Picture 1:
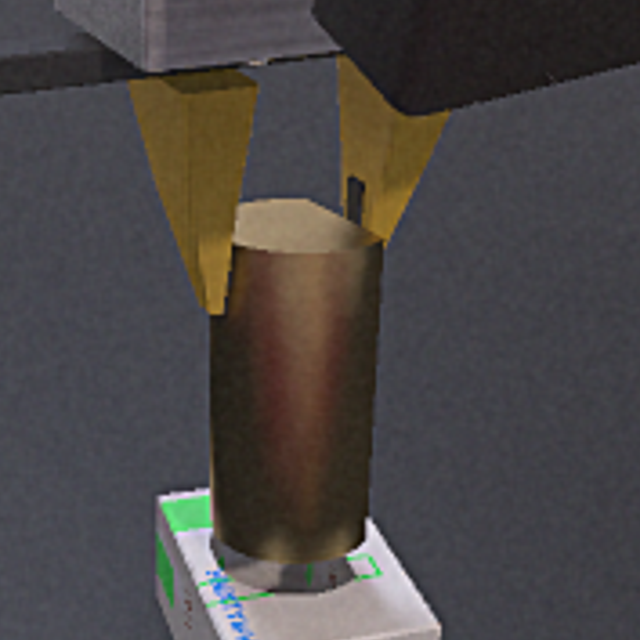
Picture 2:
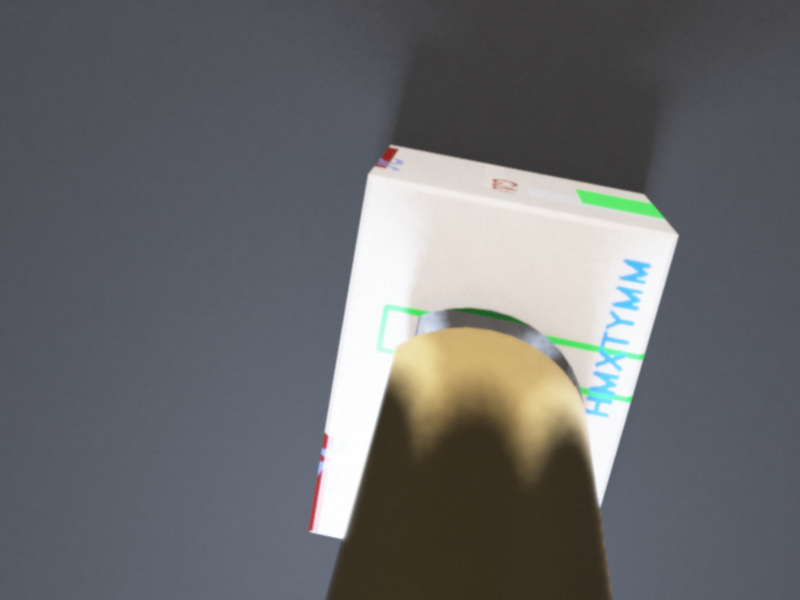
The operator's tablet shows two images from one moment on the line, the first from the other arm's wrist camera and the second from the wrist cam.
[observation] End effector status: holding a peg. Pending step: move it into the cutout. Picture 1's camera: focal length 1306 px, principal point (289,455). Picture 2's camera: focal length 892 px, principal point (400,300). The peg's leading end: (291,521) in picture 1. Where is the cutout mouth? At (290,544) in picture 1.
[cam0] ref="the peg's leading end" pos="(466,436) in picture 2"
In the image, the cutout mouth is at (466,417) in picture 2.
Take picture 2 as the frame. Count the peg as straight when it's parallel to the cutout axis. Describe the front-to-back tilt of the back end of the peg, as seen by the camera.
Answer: Leaning away from the camera
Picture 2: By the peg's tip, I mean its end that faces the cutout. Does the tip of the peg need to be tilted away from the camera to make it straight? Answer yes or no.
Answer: yes
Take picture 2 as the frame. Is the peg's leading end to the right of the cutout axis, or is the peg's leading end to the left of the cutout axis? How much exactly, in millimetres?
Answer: 0 mm
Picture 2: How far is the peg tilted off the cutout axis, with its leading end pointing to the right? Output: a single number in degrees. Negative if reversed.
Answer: 1
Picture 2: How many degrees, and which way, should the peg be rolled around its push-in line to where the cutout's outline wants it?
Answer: 11° clockwise.
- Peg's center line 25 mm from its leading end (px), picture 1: (294,416)
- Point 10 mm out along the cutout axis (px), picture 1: (293,507)
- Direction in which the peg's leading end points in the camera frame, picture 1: [-0.02, 0.89, 0.45]
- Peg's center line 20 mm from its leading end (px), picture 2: (457,522)
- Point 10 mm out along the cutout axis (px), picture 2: (464,448)
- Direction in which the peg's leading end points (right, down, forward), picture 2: [0.12, -0.40, 0.91]
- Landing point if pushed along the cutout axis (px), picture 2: (467,417)
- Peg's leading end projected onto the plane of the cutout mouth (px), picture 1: (290,544)
